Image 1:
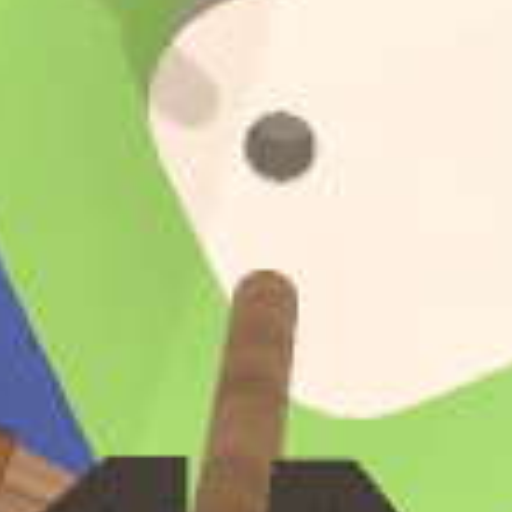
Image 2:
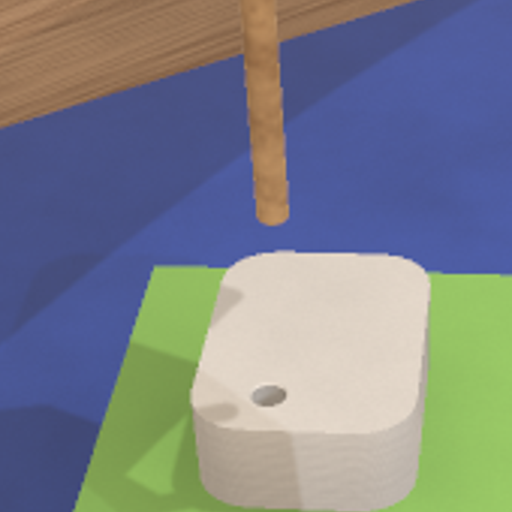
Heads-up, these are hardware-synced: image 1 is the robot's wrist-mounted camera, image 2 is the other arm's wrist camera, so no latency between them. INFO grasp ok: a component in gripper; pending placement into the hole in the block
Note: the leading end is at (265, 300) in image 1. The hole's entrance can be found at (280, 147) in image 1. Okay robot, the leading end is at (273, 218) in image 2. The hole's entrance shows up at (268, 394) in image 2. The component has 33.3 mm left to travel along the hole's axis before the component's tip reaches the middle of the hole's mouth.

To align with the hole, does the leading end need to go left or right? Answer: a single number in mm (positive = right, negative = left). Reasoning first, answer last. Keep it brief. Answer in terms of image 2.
Leading end at (273, 218), hole at (268, 394)
Gap along the axis ≈ 33.3 mm
Pushed straight in, it lands at (285, 399)
Its miss has a component of 17.0 px right
Scale that way ≈ 6.09 px/mm
Offset = 17.0 / 6.09 = 2.8 mm
Final answer: -2.8
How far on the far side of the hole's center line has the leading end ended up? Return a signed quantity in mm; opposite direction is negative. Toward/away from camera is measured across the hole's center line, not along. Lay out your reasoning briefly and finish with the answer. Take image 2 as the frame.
Image 2: leading end at (273, 218), hole at (268, 394)
Image 1: leading end at (265, 300), hole at (280, 147)
Let g be the gap along the axis, d the offset away from image 2's camera, and s the offset to the right in image 2
s ≈ 2.8 mm
In image 2 it looks 25.5 mm out along the axis: 0.8 g + 0.6 d = 25.5
In image 1 it looks 10.9 mm out along the axis: 0.24 g - 0.67 d + 0.7 s = 10.9
Solving: g = 33.0 mm, d = -1.5 mm
Final answer: -1.5
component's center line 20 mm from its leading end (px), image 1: (252, 387)
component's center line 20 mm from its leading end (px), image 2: (263, 89)
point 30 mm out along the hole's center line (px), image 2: (255, 233)
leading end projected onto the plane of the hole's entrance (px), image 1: (282, 186)
